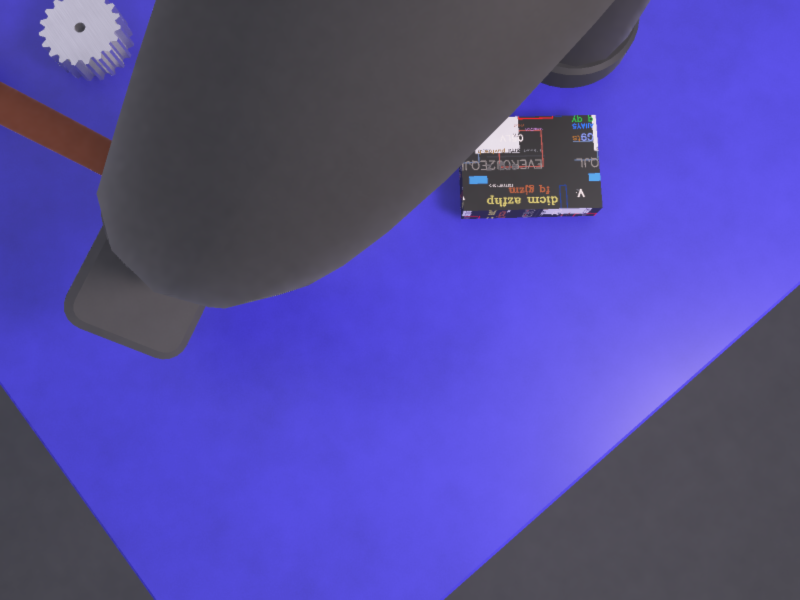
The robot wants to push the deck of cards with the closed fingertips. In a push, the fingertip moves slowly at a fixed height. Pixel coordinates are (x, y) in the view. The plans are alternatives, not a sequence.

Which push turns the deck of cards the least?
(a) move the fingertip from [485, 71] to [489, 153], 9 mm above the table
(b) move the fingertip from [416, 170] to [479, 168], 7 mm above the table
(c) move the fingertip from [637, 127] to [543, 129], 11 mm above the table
(b)
